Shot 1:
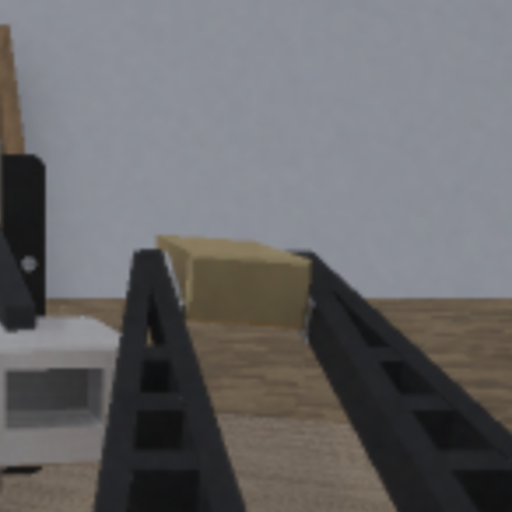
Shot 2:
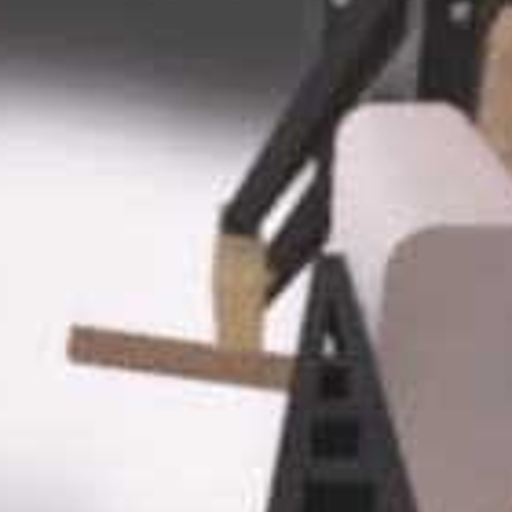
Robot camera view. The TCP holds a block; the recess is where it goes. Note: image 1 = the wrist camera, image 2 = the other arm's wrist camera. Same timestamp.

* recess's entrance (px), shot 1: (55, 398)
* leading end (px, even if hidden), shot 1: (202, 264)
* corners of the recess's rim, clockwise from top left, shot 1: (5, 369), (104, 367), (104, 427), (5, 429)
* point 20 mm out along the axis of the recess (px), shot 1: (75, 424)
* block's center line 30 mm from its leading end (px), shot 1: (246, 290)
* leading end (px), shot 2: (237, 318)
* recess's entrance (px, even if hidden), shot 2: (386, 236)
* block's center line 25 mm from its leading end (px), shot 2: (241, 247)
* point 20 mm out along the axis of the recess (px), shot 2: (368, 190)
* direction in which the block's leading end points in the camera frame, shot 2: [-0.06, 0.52, -0.85]
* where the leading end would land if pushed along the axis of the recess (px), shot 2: (238, 354)
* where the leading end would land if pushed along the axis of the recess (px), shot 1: (180, 261)
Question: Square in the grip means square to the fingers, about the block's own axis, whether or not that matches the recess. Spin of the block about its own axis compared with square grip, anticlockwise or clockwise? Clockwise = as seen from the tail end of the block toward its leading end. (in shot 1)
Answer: clockwise
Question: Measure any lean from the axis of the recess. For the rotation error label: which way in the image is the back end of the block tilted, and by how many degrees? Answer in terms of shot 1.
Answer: Left, 7°
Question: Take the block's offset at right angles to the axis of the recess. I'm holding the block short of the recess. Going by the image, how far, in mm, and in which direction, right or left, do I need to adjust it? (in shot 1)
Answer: 22 mm, left
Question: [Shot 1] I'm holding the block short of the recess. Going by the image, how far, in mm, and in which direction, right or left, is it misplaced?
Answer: 22 mm, right
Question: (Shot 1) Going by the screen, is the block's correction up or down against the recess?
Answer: The correction is down on the screen.
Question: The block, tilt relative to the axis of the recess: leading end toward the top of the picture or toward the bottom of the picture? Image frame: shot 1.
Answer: up
